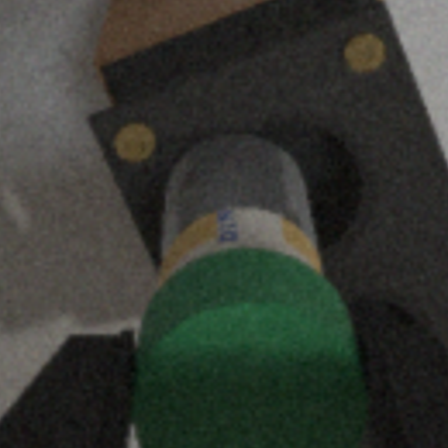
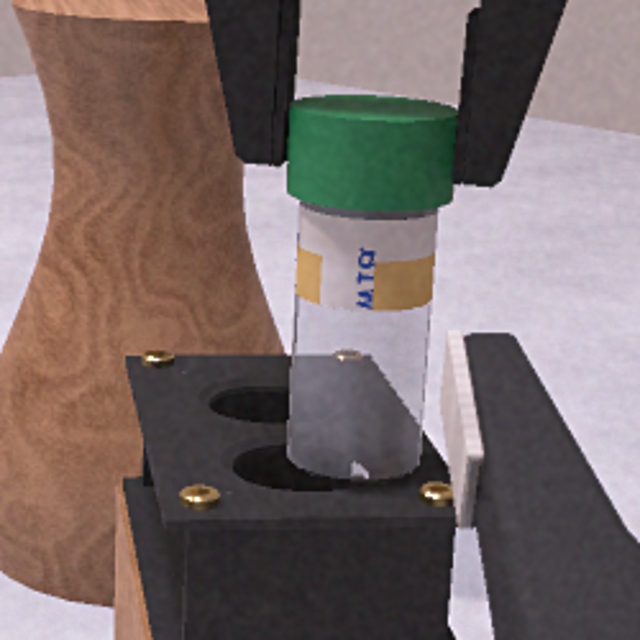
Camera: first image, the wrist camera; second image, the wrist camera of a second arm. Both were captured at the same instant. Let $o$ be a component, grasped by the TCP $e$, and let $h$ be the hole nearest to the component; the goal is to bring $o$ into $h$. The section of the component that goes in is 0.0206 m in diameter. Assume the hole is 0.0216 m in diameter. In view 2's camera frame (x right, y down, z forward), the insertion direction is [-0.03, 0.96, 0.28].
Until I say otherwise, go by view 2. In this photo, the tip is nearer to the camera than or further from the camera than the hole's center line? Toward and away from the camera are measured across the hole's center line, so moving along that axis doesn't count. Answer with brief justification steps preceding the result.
View 2: tip at (353, 461), hole at (301, 462)
View 1: tip at (235, 197), hole at (290, 193)
Let g be the gap along the axis, d the offset away from view 2's camera, and s the offset to the right in view 2
s ≈ 8.1 mm
In view 2 it looks 0.5 mm out along the axis: 0.94 g + 0.35 d - 0.01 s = 0.5
In view 1 it looks -0.8 mm out along the axis: 0.4 g + 0.92 d + 0.01 s = -0.8
Solving: g = 1.2 mm, d = -1.5 mm
Final answer: nearer
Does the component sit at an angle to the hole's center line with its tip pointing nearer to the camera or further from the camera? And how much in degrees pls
0°
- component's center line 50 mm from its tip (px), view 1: (247, 383)
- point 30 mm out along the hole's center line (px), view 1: (307, 289)
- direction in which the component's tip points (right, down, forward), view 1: [-0.03, -0.22, 0.97]
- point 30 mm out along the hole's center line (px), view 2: (310, 275)
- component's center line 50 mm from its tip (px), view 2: (372, 142)
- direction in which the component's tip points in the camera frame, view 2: [-0.03, 0.96, 0.28]
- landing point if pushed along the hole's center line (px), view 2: (352, 468)
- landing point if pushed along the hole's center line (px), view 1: (235, 194)
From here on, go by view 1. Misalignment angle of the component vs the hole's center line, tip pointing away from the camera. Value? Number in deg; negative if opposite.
0
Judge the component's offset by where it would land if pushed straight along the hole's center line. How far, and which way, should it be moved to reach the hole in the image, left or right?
8.1 mm right
